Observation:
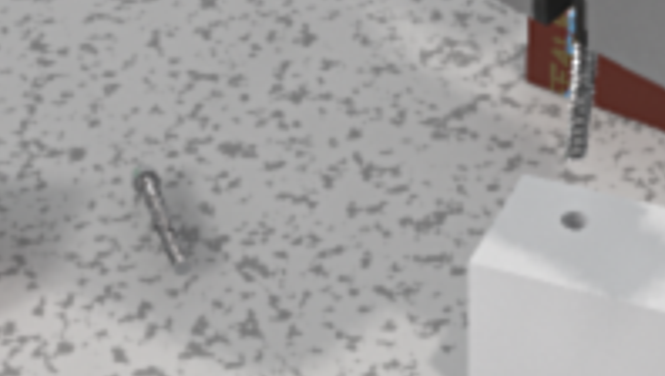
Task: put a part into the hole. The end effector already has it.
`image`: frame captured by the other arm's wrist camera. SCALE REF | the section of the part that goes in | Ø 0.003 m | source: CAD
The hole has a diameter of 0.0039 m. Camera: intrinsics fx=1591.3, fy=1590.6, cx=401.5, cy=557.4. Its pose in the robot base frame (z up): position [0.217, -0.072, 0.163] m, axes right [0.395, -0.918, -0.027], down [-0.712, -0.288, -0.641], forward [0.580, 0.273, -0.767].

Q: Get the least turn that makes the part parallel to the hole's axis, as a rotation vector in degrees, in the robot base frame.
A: [-2, 1, 0]
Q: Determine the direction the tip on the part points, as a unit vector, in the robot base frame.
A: [0.01, 0.03, -1.00]
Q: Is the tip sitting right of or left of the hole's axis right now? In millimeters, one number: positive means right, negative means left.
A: -1
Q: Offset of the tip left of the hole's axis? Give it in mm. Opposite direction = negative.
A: 1
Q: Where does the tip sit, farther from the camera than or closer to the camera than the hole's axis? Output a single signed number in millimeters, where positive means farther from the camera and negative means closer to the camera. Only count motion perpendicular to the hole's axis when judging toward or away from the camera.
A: -1
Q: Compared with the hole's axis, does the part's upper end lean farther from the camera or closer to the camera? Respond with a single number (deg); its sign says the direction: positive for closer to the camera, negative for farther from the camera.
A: 1
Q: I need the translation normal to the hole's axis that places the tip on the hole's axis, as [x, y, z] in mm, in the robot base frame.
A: [0.7, -0.3, 0.0]
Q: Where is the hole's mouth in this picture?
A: (575, 220)
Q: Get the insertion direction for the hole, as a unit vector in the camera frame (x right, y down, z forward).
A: [0.03, 0.64, 0.77]
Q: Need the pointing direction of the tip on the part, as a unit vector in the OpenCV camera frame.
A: [0.00, 0.62, 0.78]
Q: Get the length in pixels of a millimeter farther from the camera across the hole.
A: 4.6
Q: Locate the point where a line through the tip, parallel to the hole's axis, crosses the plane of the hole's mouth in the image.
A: (570, 223)
